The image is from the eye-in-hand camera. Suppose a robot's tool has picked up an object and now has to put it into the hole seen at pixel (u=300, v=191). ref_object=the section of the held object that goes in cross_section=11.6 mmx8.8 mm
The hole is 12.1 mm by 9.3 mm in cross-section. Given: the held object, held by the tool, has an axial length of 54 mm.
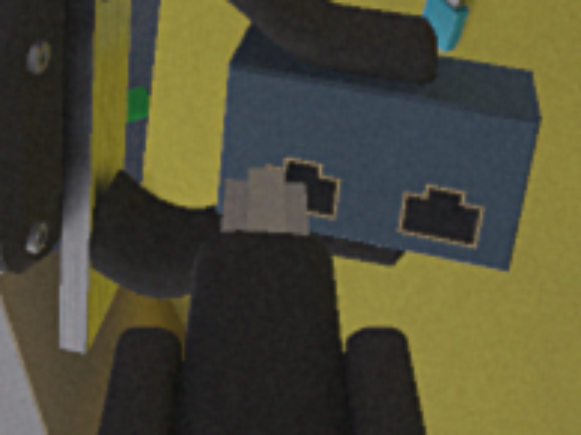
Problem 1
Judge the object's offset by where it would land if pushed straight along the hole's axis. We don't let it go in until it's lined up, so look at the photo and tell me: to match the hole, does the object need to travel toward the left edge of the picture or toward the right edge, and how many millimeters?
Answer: Toward the right edge, 5.1 mm
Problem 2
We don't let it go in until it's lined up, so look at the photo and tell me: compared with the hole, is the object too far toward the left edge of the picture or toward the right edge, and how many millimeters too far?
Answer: Toward the left edge, 5.1 mm
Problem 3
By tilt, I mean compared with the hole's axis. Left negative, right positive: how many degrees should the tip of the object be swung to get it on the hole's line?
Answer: 12°
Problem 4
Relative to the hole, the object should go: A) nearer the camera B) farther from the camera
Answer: B
